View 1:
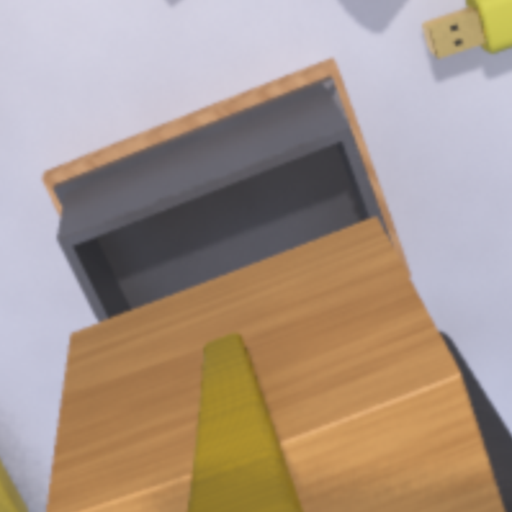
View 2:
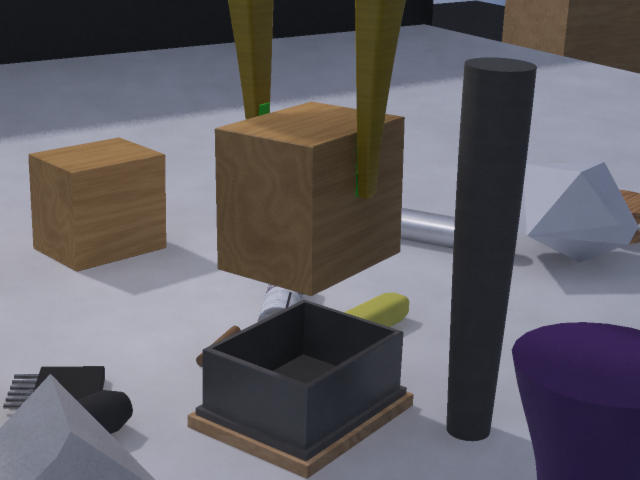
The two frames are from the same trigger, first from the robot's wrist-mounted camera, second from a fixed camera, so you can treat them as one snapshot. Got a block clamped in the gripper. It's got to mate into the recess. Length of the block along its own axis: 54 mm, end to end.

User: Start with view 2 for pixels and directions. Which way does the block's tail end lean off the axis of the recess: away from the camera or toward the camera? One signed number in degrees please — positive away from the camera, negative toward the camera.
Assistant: 1

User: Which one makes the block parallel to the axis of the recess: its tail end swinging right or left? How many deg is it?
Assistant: Right, 1°

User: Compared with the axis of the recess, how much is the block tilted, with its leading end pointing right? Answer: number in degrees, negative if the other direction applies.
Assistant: 1

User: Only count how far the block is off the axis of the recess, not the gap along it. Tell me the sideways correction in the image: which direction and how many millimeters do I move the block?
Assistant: Left, 1.1 mm

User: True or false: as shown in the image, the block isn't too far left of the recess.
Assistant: True
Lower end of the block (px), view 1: (265, 374)
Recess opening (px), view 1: (245, 285)
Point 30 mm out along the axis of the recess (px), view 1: (260, 359)
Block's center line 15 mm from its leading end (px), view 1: (274, 419)
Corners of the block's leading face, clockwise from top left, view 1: (70, 332), (376, 215), (444, 409), (167, 511)
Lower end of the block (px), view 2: (310, 261)
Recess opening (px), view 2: (305, 339)
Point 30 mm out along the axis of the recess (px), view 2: (307, 268)
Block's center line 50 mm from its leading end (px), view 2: (311, 132)
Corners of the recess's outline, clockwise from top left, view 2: (211, 348), (304, 302), (395, 331), (306, 383)
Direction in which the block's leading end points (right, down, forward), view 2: [-0.01, 0.95, 0.32]
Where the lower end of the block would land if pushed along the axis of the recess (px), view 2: (308, 340)
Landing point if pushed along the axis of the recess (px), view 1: (247, 291)
